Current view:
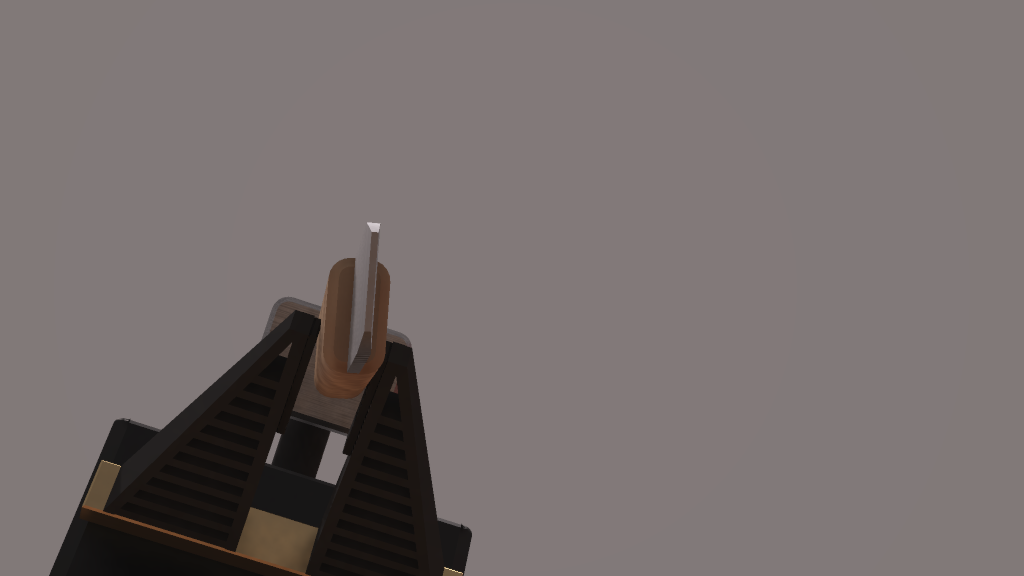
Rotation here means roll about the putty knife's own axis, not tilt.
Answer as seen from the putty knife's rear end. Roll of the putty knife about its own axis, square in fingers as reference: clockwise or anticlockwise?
Clockwise

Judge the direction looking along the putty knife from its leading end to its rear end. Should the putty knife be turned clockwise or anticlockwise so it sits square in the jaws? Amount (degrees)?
14 degrees clockwise

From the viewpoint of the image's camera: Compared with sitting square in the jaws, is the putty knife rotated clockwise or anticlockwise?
Anticlockwise

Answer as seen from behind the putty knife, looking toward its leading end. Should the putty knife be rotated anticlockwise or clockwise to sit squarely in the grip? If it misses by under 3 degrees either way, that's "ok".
Anticlockwise
